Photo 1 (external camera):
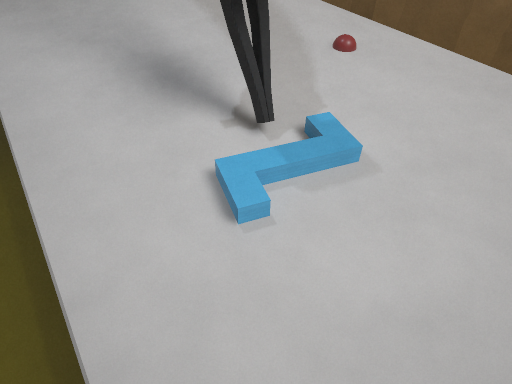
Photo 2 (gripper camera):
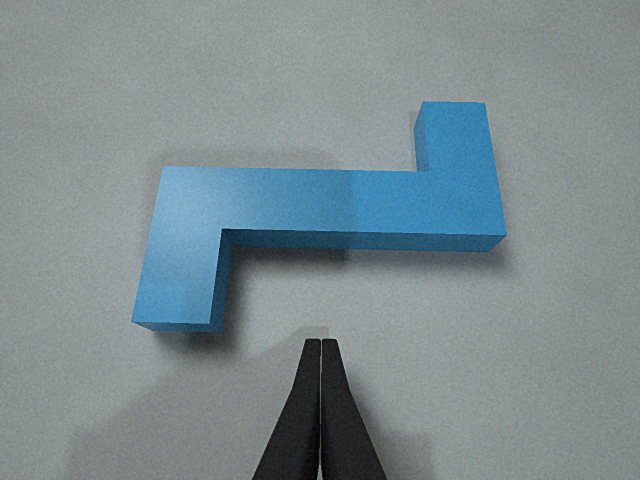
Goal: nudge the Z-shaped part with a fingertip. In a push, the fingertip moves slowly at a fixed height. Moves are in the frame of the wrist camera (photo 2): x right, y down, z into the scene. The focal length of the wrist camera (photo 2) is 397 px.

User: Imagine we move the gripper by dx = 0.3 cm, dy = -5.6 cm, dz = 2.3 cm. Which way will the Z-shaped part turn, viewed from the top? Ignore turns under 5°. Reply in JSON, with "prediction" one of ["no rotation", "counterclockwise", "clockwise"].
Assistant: {"prediction": "no rotation"}
